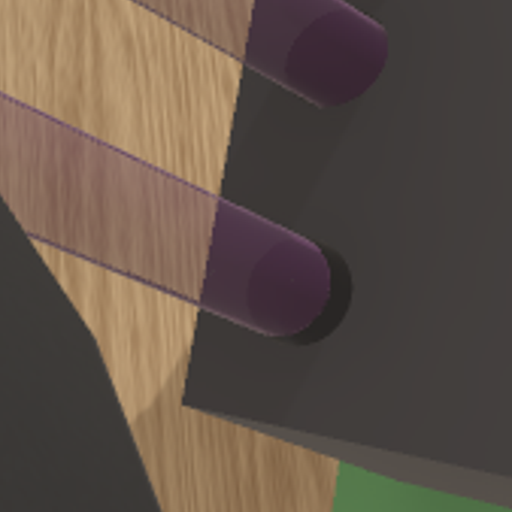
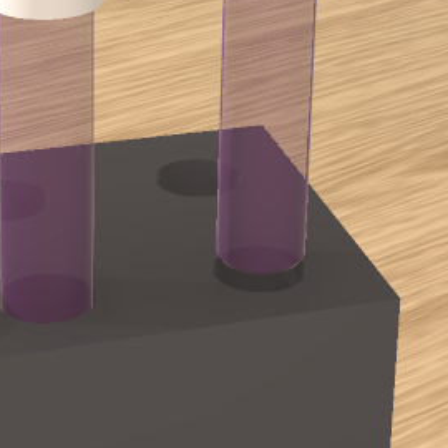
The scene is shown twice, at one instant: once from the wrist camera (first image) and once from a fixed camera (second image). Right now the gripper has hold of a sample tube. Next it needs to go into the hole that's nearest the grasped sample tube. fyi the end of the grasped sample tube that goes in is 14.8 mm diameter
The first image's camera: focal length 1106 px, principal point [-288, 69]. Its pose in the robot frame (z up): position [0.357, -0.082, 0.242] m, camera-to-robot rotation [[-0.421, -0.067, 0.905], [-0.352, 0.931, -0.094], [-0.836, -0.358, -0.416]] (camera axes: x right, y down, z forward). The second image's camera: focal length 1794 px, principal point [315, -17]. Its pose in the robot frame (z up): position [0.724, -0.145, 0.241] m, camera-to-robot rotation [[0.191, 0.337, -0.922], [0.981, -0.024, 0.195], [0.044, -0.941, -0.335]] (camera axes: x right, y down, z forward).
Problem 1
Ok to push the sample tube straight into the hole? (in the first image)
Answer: Yes. It's lined up and straight, so push it straight in.
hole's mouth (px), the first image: [297, 290]
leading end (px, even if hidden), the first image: [284, 286]
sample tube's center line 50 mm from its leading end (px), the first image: [31, 173]
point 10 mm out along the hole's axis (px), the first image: [253, 271]
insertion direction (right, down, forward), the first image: [0.84, 0.36, 0.42]
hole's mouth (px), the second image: [258, 268]
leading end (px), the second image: [260, 255]
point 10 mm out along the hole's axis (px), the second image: [260, 215]
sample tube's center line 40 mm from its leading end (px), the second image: [268, 30]
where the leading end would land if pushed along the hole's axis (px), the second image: [259, 269]
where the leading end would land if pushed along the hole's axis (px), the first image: [295, 291]
